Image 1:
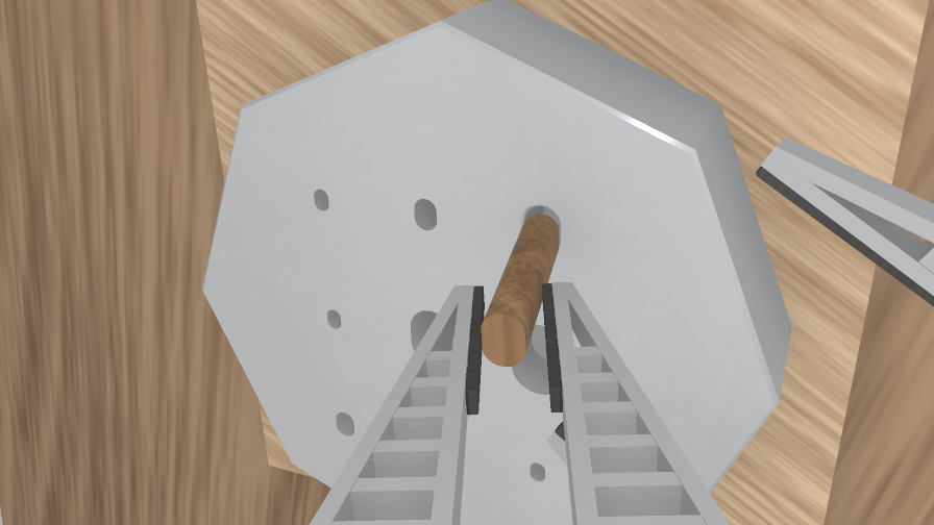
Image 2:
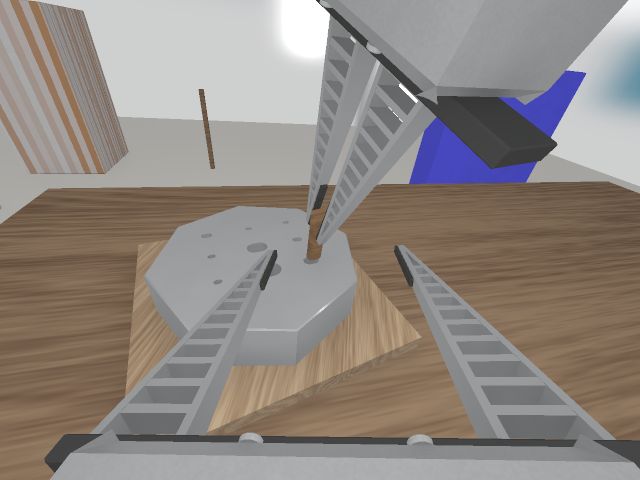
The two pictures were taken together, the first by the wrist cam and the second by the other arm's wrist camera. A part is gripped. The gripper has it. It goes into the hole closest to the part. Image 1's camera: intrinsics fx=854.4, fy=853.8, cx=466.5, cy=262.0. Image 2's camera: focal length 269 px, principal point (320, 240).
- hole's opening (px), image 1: (540, 231)
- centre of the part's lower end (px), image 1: (540, 237)
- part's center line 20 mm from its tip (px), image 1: (524, 281)
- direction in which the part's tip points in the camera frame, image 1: [0.24, -0.47, 0.85]
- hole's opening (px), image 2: (311, 259)
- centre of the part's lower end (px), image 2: (313, 255)
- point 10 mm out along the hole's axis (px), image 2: (312, 249)
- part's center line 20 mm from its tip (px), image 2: (316, 236)
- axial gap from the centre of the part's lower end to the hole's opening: 5.2 mm
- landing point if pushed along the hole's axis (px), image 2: (313, 261)
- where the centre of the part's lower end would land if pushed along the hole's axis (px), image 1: (548, 228)
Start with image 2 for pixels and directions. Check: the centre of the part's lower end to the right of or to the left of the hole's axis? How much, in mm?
right, 1.6 mm
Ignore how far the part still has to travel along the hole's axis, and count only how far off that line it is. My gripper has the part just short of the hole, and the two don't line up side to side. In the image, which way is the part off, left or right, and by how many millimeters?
Right, 1.6 mm
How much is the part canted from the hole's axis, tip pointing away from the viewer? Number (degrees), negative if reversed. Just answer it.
10
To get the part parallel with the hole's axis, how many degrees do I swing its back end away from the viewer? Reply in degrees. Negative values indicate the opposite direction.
10
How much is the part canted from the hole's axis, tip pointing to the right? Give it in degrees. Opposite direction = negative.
-2
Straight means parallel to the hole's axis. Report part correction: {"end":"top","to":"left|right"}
{"end":"top","to":"left"}
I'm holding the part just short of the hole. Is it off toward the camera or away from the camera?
It's off toward the camera.
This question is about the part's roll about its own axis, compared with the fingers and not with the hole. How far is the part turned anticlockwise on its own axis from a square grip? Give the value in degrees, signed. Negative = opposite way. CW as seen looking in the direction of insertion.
0
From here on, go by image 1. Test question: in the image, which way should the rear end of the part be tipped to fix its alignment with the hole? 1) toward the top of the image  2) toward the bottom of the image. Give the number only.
1
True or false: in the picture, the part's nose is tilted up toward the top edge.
True
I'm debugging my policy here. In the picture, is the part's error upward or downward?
Upward
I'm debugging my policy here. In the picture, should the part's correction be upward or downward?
Downward
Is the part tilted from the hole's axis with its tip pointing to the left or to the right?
left
